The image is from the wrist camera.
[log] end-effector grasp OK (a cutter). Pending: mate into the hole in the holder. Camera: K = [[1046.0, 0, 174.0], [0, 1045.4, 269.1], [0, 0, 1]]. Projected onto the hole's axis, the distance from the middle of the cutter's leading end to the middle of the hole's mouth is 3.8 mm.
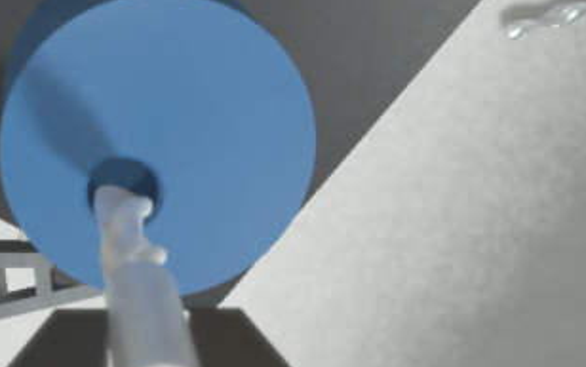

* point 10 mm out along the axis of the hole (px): (127, 216)
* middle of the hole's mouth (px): (123, 194)
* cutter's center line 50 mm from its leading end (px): (145, 320)
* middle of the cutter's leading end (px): (122, 201)
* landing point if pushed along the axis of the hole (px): (120, 193)
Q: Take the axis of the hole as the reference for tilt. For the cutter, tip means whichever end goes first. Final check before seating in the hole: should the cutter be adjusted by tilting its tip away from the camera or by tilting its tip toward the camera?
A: It should be adjusted by tilting its tip 4° toward the camera.
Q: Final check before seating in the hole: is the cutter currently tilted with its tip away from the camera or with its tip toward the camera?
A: It is tilted with its tip 4° away from the camera.
